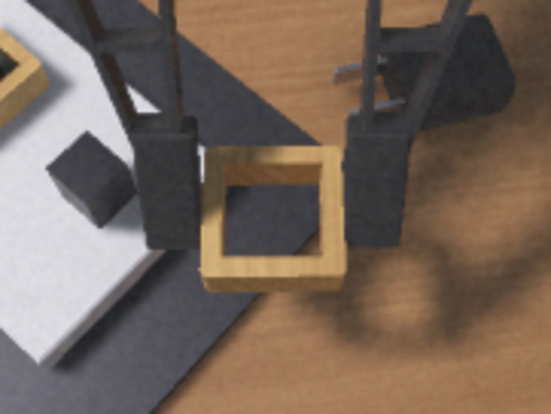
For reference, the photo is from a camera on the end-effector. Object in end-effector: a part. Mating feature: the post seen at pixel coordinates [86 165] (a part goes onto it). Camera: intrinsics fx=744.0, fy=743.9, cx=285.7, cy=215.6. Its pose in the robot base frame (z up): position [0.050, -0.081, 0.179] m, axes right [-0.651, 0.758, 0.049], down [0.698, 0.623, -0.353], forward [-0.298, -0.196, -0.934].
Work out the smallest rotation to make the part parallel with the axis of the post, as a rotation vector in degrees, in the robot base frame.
[-3, 0, 0]

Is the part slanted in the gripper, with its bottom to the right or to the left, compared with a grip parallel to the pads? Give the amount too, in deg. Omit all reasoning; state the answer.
0 degrees

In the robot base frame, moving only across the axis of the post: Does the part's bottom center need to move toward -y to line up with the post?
Yes

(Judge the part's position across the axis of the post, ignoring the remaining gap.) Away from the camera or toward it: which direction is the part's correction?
Away from the camera.

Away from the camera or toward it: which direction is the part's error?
Toward the camera.

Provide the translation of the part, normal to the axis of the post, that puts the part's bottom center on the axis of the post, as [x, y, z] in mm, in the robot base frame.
[13.3, -41.5, 0.0]
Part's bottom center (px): [273, 228]
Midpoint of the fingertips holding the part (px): [273, 238]
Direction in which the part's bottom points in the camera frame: [-0.01, 0.38, 0.92]
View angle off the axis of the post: 27 degrees
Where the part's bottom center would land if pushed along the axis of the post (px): [271, 243]
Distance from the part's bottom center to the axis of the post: 43.6 mm
